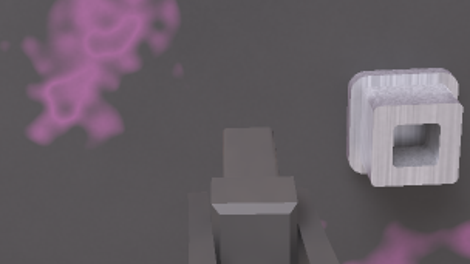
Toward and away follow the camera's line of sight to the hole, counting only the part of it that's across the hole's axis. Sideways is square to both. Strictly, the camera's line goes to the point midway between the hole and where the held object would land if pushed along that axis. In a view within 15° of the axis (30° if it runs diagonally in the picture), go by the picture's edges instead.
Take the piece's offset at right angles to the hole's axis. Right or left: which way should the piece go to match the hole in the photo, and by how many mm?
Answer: Right, 24.3 mm
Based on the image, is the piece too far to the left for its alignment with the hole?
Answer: Yes
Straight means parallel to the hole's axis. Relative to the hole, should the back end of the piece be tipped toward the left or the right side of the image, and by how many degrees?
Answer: Toward the right side, 3.1 degrees
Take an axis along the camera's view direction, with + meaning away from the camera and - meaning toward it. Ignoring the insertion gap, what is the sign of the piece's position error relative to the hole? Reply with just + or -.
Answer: -
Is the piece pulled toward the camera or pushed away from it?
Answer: pulled
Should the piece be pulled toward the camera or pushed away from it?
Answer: pushed
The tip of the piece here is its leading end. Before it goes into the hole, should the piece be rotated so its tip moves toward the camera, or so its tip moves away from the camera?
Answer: It should be rotated so its tip moves toward the camera.
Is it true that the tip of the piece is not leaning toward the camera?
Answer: Yes
